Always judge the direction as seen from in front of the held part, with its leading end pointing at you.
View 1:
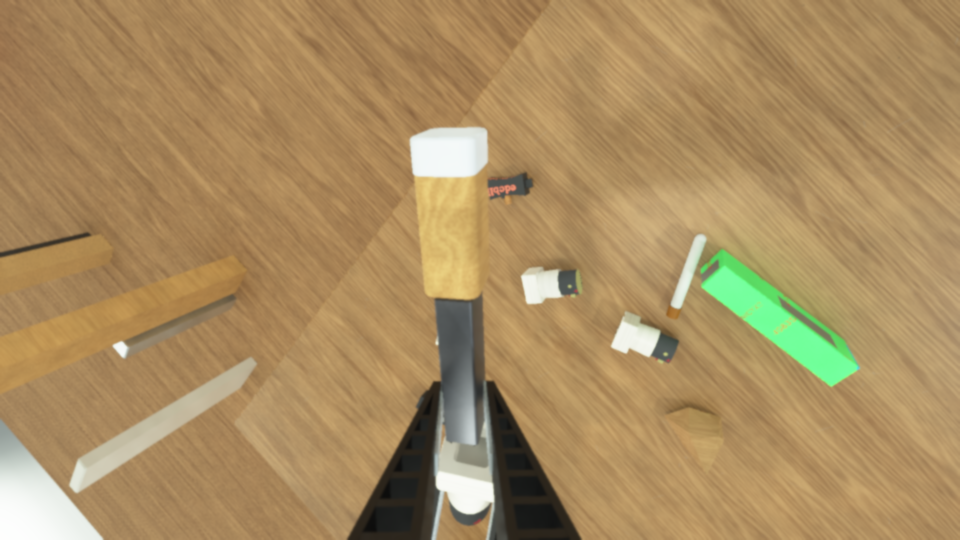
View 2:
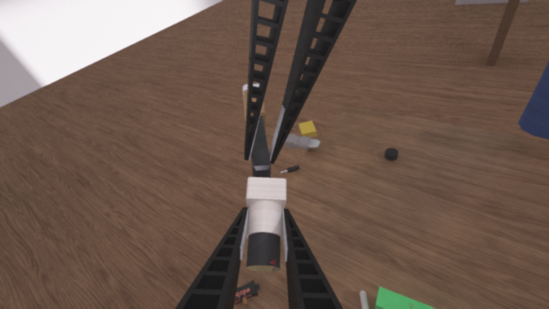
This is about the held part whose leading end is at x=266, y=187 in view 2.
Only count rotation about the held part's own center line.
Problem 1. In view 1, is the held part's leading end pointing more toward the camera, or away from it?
Toward
